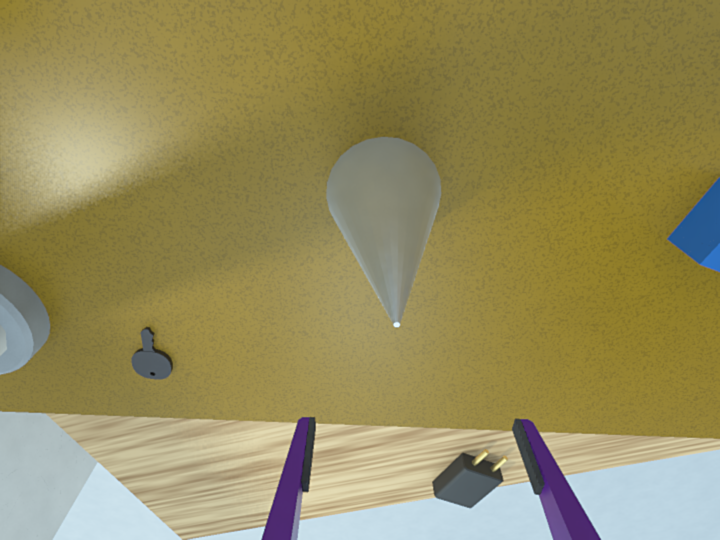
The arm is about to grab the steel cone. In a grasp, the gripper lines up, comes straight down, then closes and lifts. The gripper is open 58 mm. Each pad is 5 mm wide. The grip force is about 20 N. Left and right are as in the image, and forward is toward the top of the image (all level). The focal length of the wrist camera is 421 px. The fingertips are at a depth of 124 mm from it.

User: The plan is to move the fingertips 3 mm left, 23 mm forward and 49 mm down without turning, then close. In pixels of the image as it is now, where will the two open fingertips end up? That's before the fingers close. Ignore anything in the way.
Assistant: (317, 268) and (476, 269)

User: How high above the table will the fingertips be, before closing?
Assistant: 91 mm

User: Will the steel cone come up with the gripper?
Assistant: No

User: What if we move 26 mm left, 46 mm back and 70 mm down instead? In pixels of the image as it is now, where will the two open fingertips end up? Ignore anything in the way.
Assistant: (281, 362) and (399, 363)

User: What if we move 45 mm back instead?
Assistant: (323, 505) and (488, 506)
